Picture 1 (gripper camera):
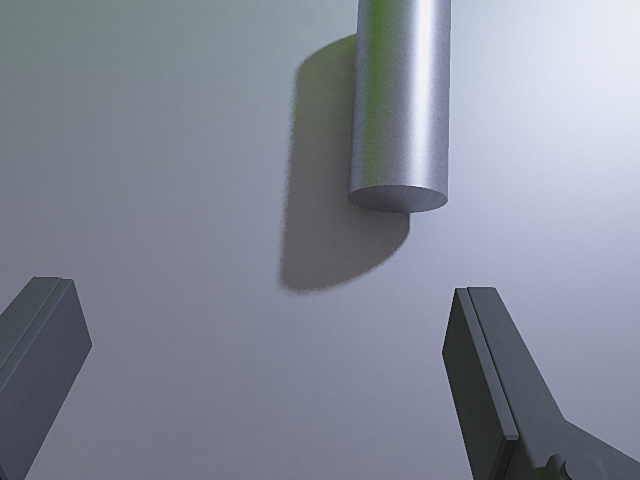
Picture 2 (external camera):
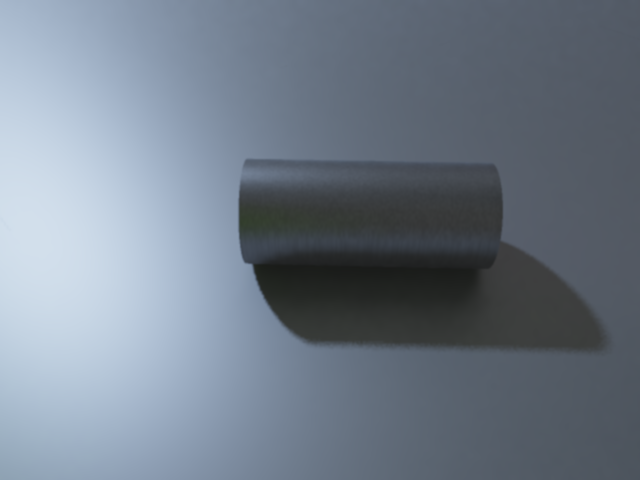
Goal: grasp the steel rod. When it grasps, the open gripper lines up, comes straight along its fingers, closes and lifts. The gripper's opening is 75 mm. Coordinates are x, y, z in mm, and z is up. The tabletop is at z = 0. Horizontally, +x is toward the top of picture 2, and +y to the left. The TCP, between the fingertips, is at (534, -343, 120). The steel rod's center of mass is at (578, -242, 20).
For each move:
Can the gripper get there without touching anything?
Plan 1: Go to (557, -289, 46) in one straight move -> Yes
